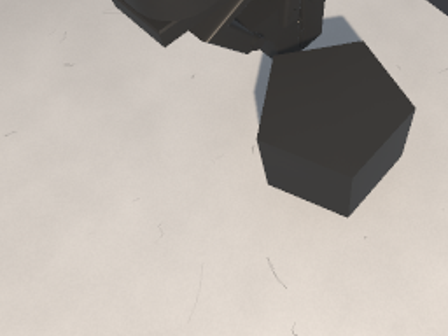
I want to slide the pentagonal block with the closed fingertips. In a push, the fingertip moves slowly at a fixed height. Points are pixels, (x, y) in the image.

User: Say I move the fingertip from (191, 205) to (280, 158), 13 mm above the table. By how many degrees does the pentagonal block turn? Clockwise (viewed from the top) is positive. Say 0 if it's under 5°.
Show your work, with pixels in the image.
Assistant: In the image, it goes mostly right.
The center of mass is at (332, 127). Projected to the push's height, it's at (331, 133).
The push's line passes through the center of mass.
Pushing right, through the center of mass, slides it with almost no turn.
Answer: 0
